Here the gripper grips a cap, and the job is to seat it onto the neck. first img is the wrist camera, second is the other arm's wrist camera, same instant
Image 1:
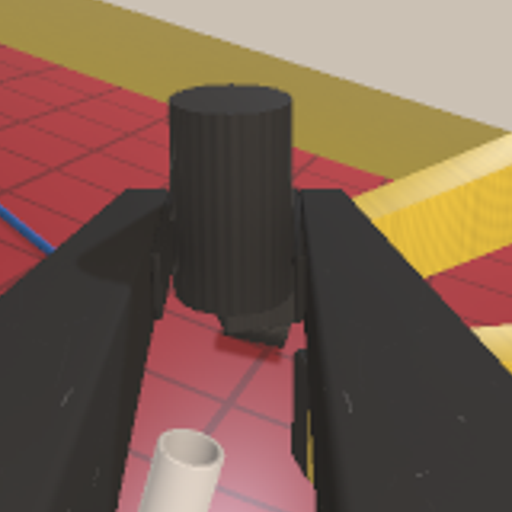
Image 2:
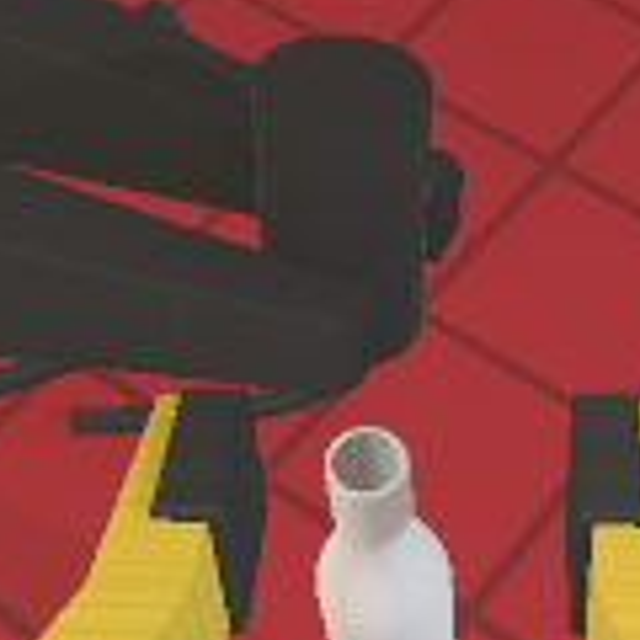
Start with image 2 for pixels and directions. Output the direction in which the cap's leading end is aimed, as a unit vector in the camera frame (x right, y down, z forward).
[-0.10, 0.67, 0.73]

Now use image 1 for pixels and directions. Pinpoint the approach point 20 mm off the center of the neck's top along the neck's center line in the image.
(223, 338)

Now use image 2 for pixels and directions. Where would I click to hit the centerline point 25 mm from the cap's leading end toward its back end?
(343, 108)

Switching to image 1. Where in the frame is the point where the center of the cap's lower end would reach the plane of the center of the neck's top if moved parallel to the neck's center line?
(186, 448)

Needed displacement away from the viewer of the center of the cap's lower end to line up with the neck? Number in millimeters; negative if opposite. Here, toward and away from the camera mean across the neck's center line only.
1

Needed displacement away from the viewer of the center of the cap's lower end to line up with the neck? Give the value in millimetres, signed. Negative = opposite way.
1

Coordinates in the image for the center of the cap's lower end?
(232, 290)

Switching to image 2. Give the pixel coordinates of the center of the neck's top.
(366, 462)

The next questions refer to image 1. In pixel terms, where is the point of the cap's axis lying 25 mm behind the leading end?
(230, 120)

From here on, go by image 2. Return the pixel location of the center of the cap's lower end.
(343, 319)

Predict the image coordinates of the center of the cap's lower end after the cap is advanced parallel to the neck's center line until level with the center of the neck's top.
(364, 456)

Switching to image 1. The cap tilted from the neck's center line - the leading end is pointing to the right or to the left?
right

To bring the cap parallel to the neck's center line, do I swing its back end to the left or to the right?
right

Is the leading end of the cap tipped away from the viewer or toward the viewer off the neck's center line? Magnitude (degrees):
away, 1.9°

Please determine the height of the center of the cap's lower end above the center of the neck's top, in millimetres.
28 mm

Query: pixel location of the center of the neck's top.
(191, 447)

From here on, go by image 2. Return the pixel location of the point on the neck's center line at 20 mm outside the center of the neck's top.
(352, 369)

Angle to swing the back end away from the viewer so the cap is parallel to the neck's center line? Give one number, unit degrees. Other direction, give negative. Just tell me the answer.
-13.5

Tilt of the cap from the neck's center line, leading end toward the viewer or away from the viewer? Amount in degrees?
toward, 13.5°
